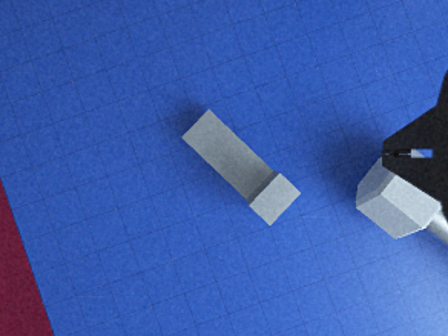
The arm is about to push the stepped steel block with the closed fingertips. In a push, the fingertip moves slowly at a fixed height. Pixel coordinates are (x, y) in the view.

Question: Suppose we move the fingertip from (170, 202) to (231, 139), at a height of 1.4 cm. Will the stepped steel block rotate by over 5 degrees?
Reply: Yes
